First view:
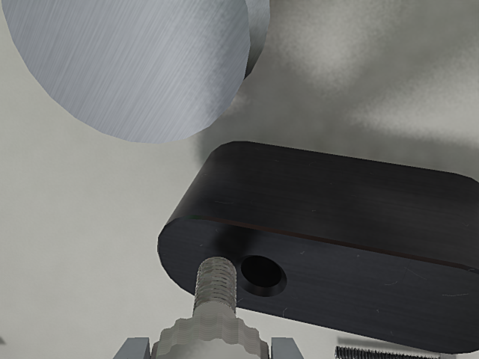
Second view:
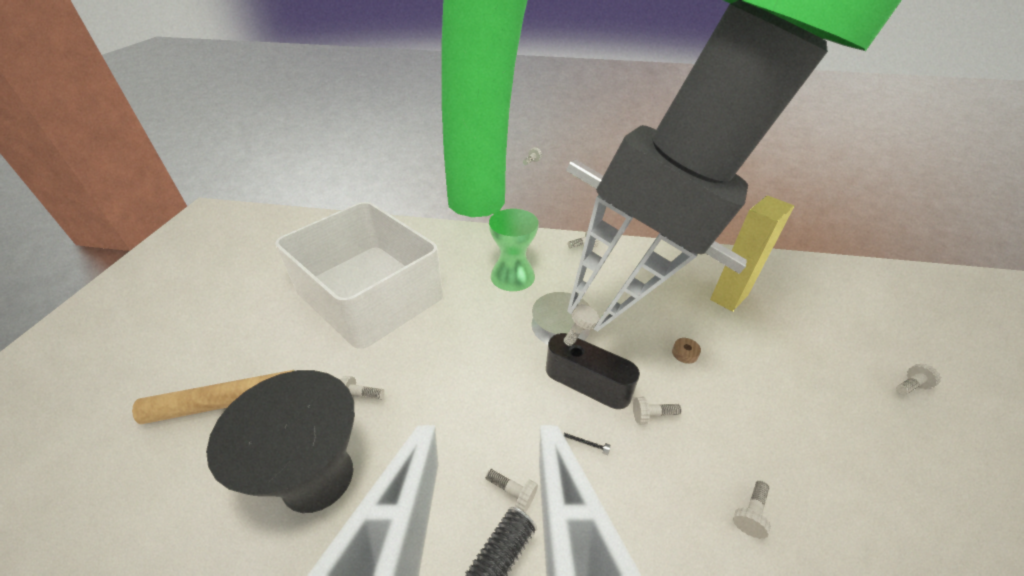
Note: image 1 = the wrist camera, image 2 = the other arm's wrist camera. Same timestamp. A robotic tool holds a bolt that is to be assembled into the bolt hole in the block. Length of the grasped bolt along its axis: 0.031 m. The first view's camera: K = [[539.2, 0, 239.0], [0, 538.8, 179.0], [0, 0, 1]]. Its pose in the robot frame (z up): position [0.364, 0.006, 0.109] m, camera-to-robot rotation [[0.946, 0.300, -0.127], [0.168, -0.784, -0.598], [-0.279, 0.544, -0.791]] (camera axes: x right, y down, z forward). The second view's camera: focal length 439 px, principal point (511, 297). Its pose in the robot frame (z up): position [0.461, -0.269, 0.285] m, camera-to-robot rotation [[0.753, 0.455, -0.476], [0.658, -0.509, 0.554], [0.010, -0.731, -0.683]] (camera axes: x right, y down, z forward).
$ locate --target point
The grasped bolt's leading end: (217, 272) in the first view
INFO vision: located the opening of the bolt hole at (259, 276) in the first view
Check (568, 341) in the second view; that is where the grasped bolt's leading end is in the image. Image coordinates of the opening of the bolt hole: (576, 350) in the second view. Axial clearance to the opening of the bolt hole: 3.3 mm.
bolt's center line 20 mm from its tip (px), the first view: (212, 338)
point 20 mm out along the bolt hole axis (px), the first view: (231, 353)
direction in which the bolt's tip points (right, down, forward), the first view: [0.00, -0.40, 0.92]
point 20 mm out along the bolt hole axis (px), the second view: (579, 332)
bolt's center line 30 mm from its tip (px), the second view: (586, 315)
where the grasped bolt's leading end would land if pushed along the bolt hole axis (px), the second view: (568, 344)
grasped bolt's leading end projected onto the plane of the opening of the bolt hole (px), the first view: (222, 261)

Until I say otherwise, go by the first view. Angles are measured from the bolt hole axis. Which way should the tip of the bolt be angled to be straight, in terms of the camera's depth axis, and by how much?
Toward the camera, 15.3°

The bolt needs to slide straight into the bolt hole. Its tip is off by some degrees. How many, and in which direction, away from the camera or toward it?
15.3 degrees, away from the camera.
